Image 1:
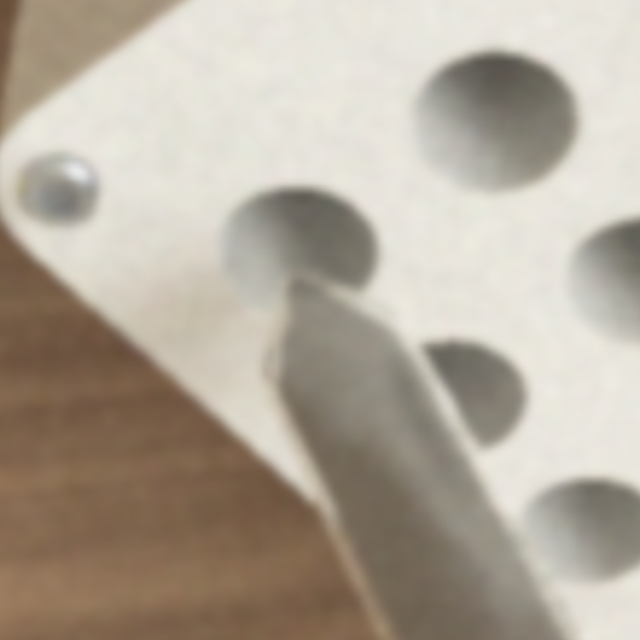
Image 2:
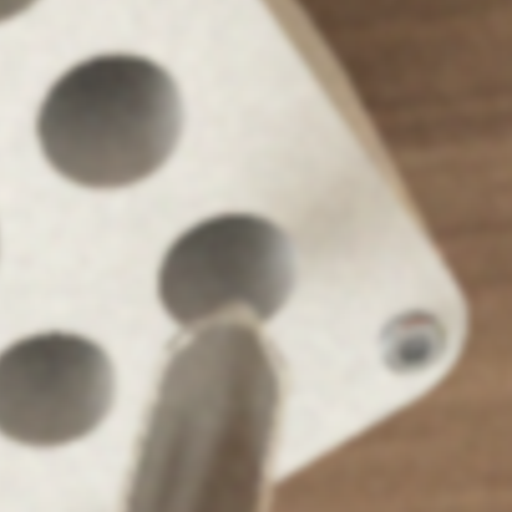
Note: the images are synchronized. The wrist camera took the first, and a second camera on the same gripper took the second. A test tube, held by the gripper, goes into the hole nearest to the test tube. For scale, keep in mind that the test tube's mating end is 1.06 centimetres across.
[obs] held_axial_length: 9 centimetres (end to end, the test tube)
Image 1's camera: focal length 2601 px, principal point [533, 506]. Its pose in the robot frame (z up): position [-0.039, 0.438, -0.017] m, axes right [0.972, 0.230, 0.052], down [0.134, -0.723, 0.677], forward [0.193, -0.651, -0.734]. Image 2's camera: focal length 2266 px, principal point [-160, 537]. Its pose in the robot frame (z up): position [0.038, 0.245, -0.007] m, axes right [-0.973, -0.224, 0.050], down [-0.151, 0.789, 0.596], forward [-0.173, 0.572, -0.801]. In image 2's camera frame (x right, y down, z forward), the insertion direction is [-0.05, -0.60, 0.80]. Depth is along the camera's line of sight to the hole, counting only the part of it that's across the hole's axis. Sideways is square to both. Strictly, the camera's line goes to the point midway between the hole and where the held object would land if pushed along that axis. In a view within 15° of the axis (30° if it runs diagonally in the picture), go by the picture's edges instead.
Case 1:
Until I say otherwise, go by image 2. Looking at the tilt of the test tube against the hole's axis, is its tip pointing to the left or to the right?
Right
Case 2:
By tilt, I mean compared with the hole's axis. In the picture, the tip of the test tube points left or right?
right
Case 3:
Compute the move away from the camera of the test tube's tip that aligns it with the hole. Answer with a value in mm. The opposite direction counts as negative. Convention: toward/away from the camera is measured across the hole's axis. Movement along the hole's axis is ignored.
-1
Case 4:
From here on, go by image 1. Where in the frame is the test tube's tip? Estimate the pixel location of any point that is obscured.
[297, 285]
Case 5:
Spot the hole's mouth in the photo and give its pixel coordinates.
[297, 253]
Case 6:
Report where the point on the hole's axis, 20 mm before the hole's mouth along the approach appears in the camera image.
[293, 438]
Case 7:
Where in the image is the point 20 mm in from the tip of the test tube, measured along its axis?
[387, 458]
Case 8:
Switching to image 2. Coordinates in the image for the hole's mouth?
[228, 276]
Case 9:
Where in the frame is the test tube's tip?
[237, 314]
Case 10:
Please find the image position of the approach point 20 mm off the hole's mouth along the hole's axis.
[278, 411]
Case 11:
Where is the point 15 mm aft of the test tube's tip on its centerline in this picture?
[212, 419]
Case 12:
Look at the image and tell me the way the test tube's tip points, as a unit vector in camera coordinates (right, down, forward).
[0.26, -0.60, 0.76]
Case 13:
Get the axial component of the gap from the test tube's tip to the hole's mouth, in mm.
5 mm
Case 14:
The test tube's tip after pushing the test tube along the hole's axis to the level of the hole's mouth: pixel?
[226, 284]
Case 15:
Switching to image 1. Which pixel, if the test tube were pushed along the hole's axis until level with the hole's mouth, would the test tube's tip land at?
[298, 244]
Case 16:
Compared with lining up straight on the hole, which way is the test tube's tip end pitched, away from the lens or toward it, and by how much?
Away from the lens, 3.1°
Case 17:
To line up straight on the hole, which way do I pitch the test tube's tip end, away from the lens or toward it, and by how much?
Toward the lens, 3.1°
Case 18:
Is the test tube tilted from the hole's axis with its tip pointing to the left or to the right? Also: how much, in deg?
Left, 17.6°
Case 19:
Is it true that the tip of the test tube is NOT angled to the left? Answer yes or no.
no
